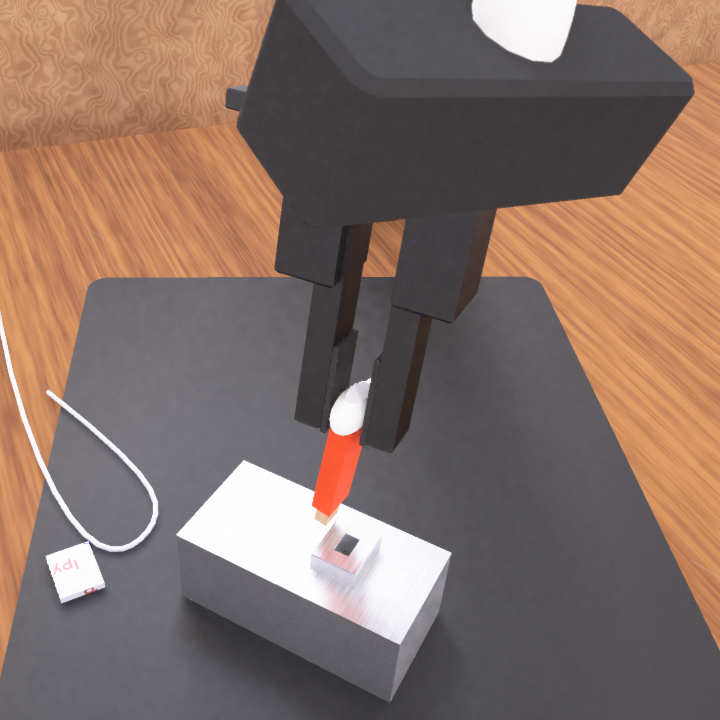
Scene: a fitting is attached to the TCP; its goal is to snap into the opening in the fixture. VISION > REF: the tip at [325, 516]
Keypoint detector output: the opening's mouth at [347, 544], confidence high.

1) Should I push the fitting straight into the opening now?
No. Tilt the fitting's rear end 6.7 deg to the left and 2.9 deg away from the viewer, pivoting on its tip. Turn it 3.8 deg anticlockwise, as seen from its rear end. Shift the fitting 8.6 mm to the right and 9.9 mm toward the viewer. Then guide it straight in.

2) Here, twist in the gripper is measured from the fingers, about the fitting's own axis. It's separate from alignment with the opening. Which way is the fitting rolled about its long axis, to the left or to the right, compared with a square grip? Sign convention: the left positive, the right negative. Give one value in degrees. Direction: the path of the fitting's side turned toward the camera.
8.7

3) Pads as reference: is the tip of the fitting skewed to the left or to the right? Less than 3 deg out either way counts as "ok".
left

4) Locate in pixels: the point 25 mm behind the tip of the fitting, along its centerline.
[337, 472]

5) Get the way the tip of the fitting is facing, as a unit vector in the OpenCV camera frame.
[-0.19, 0.73, 0.66]

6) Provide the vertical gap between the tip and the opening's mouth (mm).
3.1

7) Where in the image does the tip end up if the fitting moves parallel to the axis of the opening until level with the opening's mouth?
[325, 521]

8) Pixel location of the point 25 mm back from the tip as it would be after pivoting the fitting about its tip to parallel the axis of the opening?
[329, 469]

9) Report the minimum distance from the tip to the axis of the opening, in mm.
13.1
